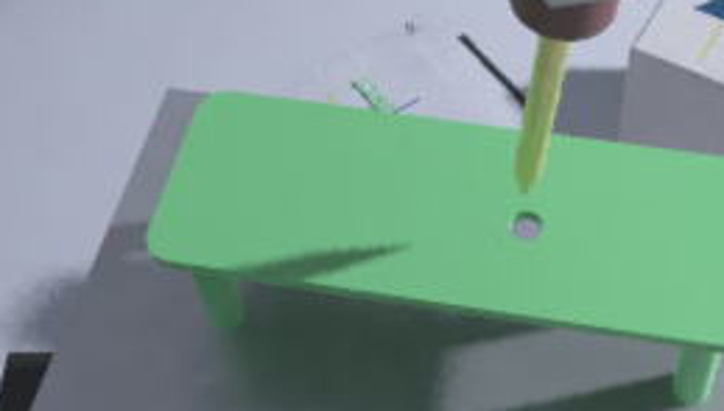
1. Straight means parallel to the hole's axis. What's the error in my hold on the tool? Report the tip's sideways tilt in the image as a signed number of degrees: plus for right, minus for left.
-6°
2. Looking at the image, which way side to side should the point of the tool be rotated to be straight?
Right
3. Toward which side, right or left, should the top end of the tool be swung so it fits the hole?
left
